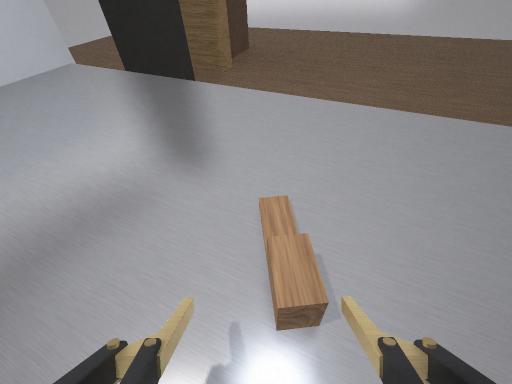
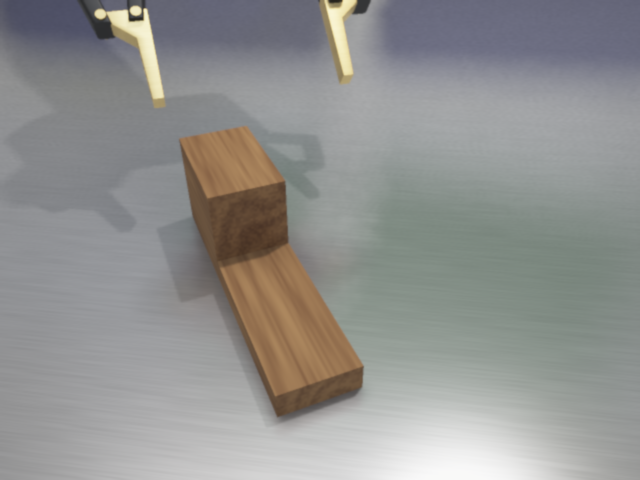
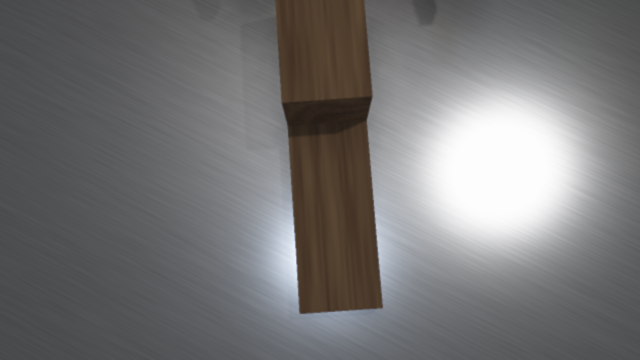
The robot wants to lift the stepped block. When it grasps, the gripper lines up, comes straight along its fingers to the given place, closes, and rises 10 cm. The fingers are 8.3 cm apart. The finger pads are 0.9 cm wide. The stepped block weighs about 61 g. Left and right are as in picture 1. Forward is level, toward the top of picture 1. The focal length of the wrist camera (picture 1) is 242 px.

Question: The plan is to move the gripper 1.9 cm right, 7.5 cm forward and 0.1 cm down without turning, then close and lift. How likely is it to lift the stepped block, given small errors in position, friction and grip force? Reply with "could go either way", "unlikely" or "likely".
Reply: unlikely

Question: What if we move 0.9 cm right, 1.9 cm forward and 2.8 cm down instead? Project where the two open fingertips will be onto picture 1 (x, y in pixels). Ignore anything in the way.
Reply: (220, 292) and (339, 291)

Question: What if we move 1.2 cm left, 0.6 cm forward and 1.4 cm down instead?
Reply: (181, 305) and (315, 304)

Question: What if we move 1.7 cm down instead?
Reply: (199, 316) and (335, 315)

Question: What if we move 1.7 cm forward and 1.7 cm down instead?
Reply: (203, 289) and (329, 287)
